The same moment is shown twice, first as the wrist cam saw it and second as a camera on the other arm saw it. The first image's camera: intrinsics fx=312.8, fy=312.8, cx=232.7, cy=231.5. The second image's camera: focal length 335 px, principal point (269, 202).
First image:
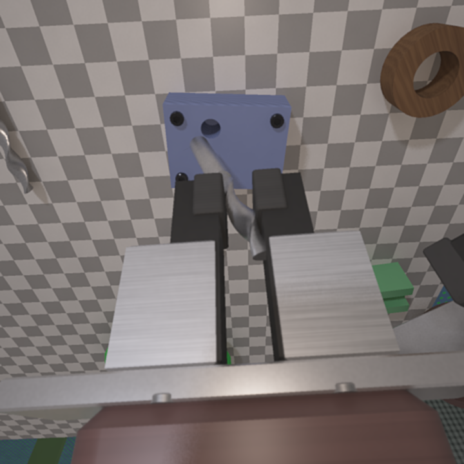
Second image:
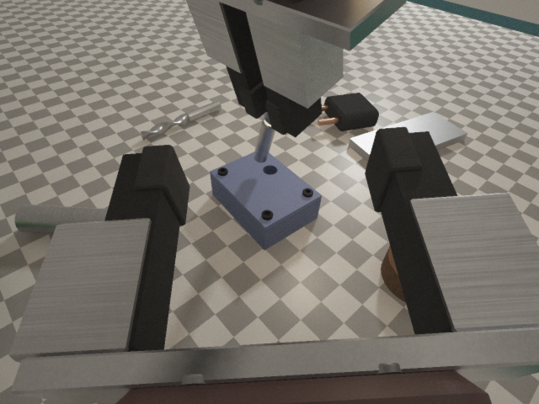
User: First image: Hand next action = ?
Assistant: Tilt the held drill bit's rear end 18.6° left, pivoting on its leading end. Shift the held drill bit 4.3 mm right and 4.6 mm towards the camera. Then guide it straight in.
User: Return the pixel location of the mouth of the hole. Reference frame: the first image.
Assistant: (210, 128)
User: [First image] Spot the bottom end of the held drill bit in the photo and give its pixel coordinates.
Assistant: (198, 144)
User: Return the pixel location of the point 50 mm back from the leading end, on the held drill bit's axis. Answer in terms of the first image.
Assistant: (240, 213)
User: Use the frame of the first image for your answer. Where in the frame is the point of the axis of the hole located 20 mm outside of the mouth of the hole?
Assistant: (208, 147)
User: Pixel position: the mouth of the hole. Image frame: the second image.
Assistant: (270, 169)
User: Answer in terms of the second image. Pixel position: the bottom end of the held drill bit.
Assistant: (260, 157)
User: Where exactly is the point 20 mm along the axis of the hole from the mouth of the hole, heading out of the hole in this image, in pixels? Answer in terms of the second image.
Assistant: (271, 141)
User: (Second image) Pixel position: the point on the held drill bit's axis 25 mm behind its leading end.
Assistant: (268, 129)
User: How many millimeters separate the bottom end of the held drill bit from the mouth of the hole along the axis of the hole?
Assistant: 7.6 mm
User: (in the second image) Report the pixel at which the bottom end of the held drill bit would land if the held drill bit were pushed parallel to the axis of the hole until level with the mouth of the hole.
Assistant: (259, 168)
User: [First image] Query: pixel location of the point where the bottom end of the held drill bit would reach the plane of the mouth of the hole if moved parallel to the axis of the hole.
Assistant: (199, 137)
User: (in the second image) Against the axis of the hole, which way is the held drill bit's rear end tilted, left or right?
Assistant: right
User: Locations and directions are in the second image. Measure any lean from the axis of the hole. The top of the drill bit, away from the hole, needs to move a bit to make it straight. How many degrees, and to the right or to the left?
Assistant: 9.2° to the left
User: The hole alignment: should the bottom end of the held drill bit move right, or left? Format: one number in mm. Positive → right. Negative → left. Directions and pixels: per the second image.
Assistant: 6.1
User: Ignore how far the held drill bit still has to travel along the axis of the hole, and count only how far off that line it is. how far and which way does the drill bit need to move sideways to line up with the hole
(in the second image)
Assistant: 6.1 mm right
